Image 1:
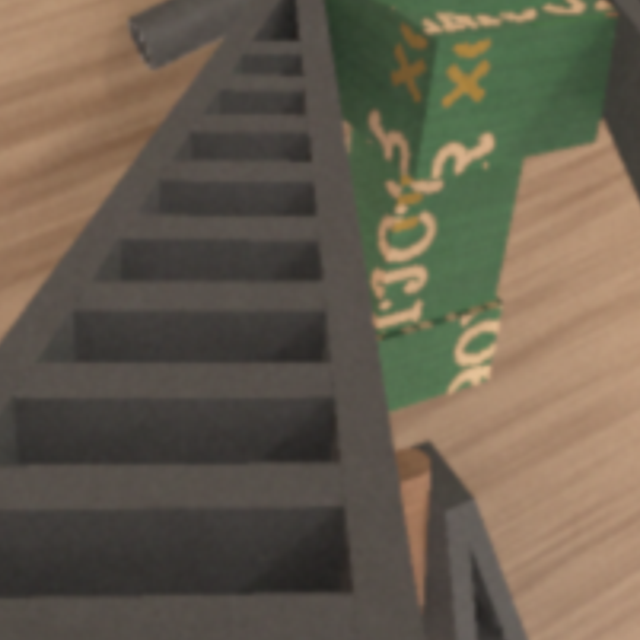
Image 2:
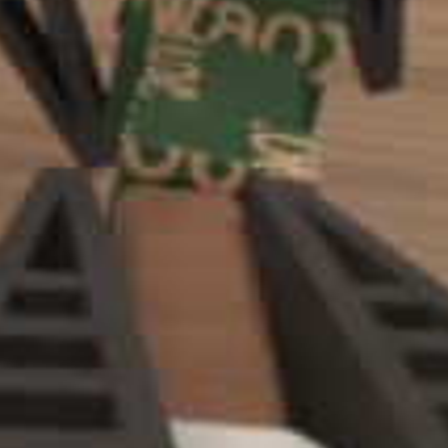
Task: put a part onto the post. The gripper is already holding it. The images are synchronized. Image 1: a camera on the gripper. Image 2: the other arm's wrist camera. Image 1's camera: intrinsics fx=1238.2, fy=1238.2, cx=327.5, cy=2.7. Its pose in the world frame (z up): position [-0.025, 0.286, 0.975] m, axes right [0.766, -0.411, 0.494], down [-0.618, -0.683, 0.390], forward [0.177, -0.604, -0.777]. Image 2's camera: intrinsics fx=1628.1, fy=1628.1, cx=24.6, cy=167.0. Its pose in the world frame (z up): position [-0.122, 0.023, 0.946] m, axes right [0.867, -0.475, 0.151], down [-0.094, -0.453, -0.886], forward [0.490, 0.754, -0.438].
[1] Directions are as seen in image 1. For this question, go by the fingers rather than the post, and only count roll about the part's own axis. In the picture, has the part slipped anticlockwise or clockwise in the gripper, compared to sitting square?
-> anticlockwise

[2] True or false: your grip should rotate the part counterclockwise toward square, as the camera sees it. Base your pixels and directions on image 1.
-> False

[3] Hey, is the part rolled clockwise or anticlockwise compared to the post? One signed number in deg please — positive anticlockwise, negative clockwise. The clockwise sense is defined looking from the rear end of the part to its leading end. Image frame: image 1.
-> 6

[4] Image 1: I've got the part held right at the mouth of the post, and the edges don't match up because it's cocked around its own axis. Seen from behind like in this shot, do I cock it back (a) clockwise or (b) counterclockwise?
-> a

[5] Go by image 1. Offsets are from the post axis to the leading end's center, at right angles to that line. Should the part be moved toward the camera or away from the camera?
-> toward the camera

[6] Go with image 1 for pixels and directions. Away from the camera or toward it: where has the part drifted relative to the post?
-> Away from it

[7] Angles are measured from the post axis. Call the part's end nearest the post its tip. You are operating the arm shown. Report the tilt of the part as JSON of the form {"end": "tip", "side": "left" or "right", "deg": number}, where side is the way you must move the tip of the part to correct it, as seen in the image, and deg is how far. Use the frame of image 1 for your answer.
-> {"end": "tip", "side": "right", "deg": 6}

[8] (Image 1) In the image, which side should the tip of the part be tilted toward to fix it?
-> Right
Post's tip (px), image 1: (385, 470)
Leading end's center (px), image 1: (399, 370)
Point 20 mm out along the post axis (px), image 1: (390, 349)
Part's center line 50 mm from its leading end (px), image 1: (456, 39)
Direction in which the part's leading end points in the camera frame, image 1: [-0.12, 0.92, 0.37]
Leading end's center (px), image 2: (207, 217)
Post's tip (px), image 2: (177, 215)
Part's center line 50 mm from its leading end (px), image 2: (218, 56)
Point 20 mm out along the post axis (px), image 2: (169, 145)
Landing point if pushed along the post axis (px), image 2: (214, 263)
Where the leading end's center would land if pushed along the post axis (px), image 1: (396, 438)

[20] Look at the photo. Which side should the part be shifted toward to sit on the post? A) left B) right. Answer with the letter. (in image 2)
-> A

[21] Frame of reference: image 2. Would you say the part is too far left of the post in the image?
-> No
